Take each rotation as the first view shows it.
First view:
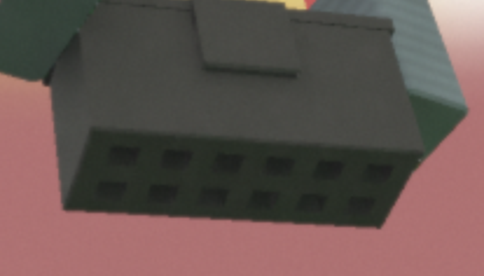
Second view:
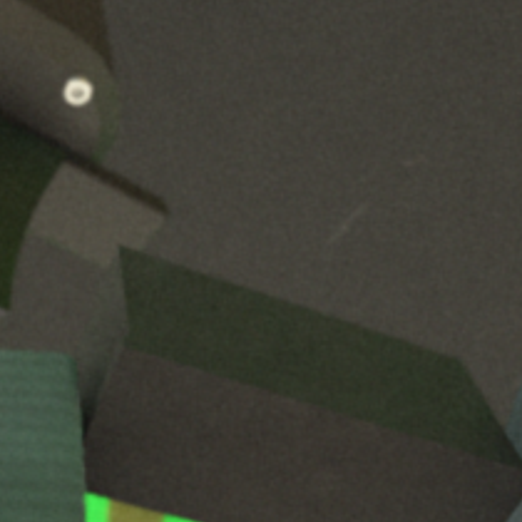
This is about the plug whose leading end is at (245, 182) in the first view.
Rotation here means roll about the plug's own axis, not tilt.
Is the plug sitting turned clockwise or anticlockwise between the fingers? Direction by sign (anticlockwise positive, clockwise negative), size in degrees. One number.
16
